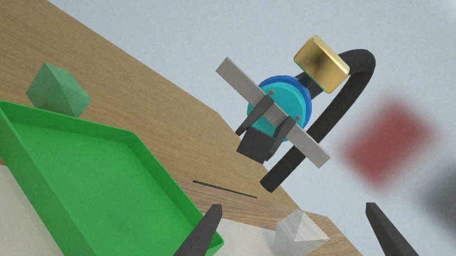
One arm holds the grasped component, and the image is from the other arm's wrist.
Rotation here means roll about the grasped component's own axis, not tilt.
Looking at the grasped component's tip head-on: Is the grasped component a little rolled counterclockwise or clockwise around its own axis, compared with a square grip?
Counterclockwise

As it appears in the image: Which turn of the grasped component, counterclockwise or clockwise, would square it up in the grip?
Clockwise

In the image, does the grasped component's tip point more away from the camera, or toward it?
Toward
